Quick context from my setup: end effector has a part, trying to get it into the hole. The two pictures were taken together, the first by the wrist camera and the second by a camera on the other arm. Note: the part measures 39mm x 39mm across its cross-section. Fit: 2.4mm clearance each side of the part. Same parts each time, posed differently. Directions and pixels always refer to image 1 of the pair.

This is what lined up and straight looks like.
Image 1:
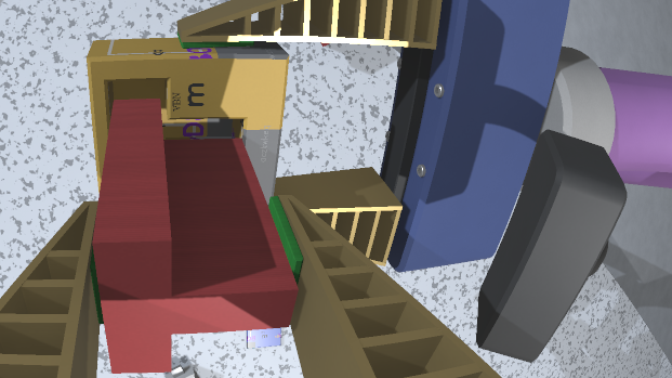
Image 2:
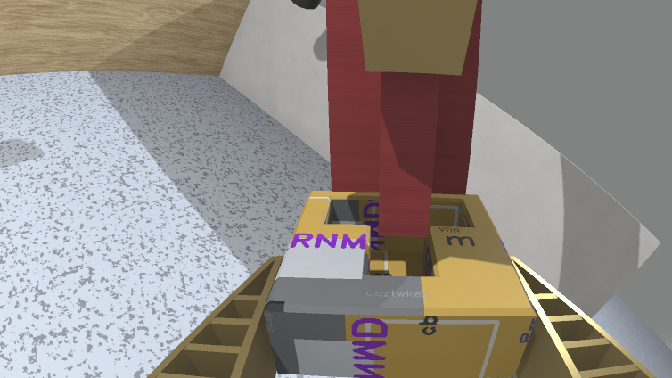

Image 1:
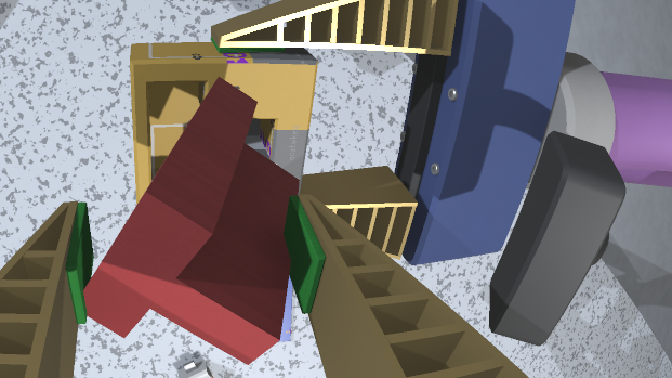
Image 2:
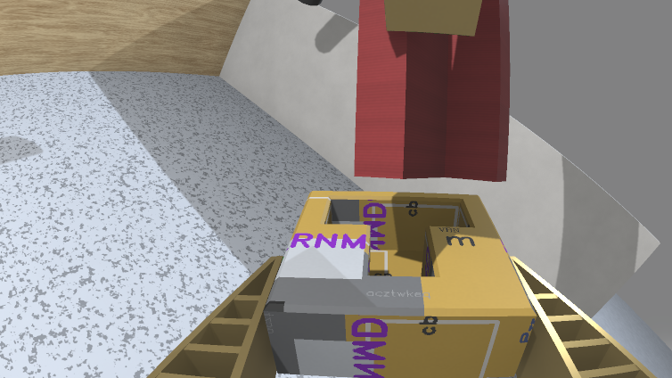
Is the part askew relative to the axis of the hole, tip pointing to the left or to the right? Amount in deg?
17° right
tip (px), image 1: (239, 159)
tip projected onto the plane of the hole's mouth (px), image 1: (229, 133)

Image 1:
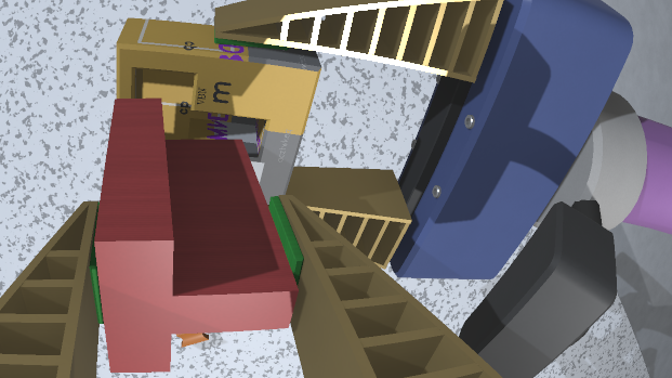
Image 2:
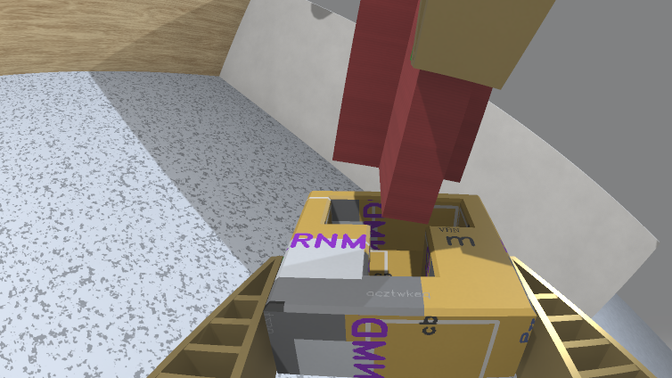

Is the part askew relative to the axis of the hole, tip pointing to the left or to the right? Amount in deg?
7° left
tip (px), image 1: (179, 155)
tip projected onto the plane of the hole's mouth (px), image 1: (182, 132)

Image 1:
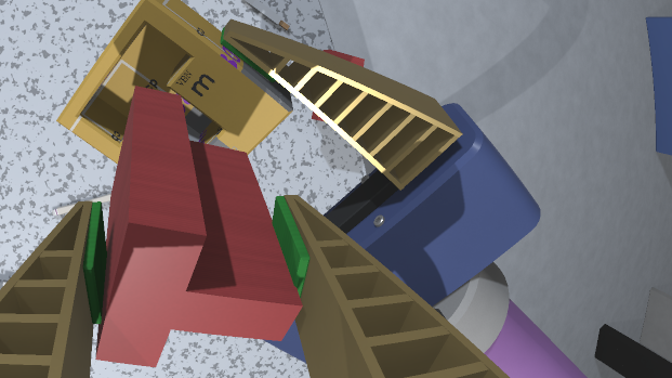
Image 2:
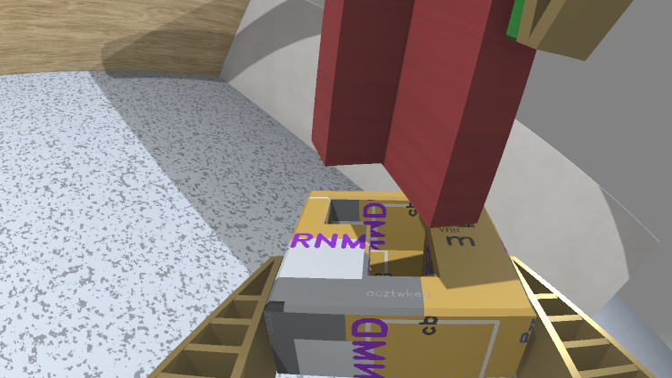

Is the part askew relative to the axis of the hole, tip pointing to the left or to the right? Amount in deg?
11° left
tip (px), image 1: (182, 155)
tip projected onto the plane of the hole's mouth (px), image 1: (190, 125)
